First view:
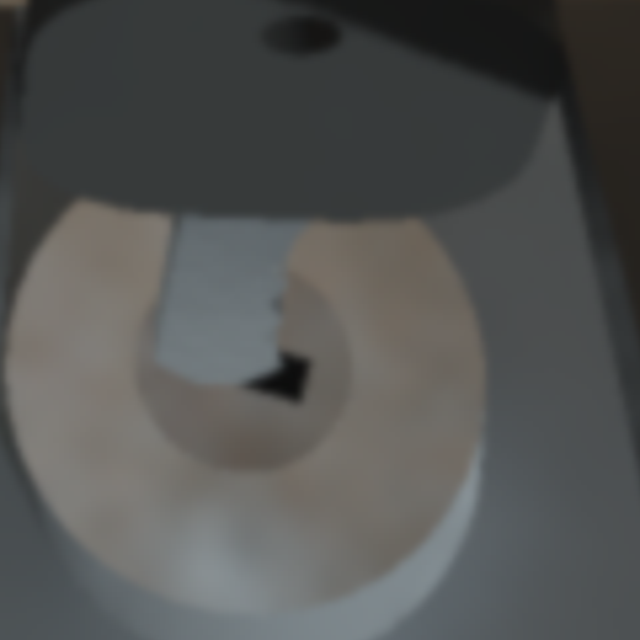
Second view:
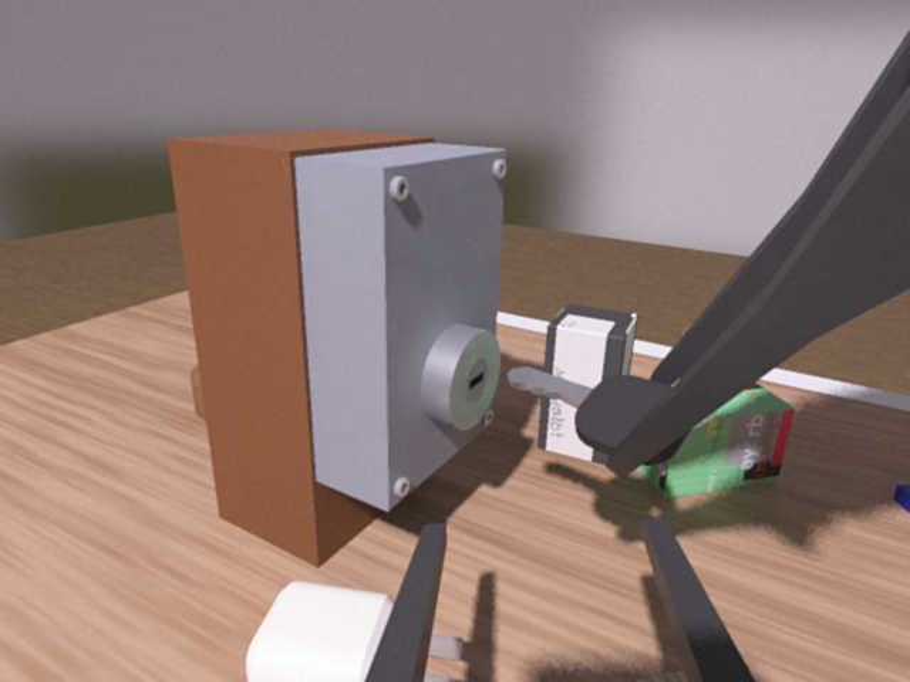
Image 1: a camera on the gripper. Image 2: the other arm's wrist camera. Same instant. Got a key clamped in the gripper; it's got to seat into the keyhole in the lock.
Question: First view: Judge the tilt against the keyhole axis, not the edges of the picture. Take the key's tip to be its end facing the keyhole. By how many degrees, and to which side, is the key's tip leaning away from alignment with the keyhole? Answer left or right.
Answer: 7.0 degrees, left
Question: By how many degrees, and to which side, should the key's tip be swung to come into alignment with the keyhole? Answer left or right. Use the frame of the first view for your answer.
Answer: 7.0 degrees, right
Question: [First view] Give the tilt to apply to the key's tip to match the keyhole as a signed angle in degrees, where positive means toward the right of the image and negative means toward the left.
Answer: +7.0°
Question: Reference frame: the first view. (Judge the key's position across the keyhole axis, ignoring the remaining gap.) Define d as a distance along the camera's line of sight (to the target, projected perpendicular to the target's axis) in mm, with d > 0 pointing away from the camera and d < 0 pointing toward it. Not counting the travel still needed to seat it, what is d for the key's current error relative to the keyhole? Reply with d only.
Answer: -5
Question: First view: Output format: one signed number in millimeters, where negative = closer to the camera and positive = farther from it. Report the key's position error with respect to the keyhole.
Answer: -5
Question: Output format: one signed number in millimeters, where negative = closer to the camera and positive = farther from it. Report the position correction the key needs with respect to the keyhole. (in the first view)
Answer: 5
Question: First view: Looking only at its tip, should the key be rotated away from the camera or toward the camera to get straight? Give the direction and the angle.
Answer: Toward the camera, 2.4°
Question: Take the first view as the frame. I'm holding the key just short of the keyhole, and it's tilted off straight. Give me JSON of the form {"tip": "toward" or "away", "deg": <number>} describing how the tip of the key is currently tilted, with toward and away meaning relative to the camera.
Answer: {"tip": "away", "deg": 2.4}
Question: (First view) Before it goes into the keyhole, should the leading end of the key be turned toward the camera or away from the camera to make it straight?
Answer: toward
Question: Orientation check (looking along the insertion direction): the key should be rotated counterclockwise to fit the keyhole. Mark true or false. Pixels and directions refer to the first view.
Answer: False
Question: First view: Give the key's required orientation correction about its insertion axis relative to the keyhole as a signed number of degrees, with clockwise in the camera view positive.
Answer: 17.9°
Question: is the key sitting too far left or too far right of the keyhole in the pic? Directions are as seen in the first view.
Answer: too far left
